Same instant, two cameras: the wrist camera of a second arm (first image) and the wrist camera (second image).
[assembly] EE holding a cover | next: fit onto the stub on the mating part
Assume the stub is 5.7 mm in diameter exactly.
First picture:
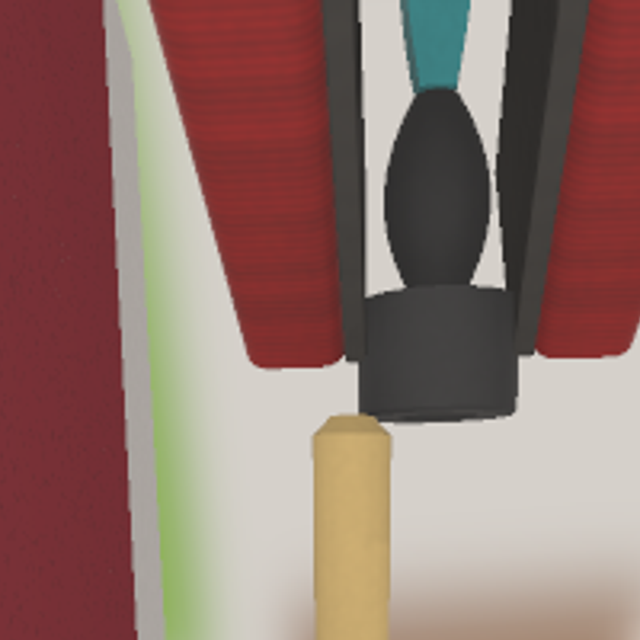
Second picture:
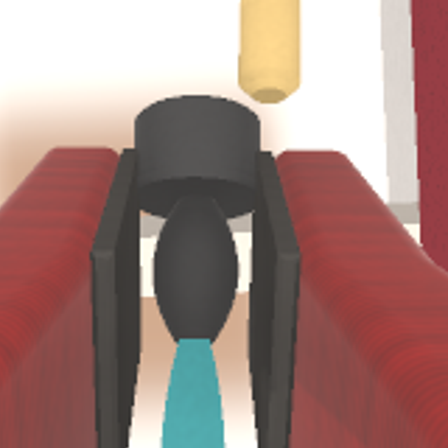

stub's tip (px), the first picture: [351, 416]
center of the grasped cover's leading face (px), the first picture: [437, 417]
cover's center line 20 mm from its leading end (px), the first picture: [436, 118]
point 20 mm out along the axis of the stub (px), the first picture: [351, 92]
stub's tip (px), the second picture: [269, 96]
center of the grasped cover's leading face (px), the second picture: [197, 122]
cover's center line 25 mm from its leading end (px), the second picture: [193, 387]
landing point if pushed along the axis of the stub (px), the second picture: [197, 120]
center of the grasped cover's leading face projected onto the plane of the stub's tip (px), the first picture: [437, 421]
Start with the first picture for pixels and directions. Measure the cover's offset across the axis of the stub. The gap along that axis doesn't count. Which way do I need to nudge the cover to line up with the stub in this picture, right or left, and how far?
Left, 6.4 mm
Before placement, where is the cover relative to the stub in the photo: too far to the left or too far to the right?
It's too far to the right.
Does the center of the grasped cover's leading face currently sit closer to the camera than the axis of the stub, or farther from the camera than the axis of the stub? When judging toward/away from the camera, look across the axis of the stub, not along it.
farther
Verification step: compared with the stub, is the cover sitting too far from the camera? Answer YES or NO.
YES
